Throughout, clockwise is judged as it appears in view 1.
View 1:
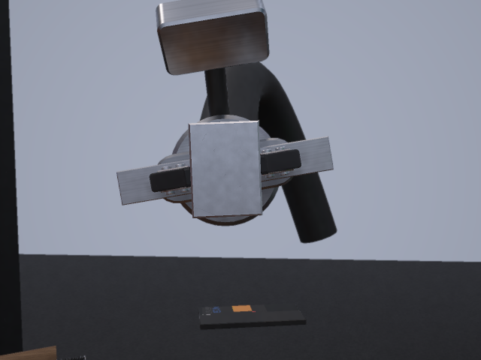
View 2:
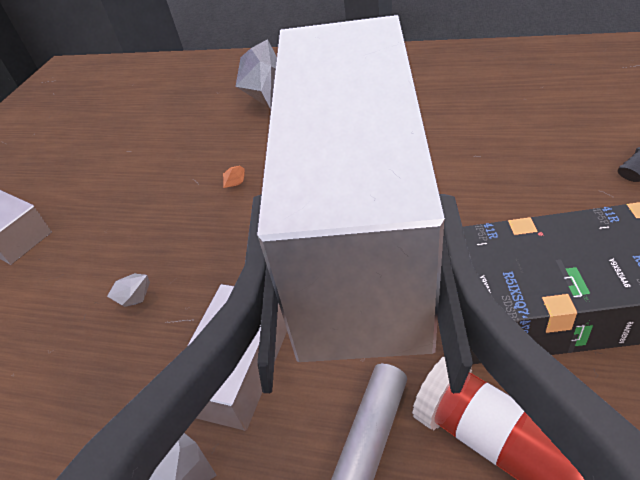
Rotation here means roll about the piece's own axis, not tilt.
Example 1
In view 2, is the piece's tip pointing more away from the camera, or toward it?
Away

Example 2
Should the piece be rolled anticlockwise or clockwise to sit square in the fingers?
Anticlockwise

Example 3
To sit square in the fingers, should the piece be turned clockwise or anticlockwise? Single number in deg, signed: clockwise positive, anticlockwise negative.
-7.2
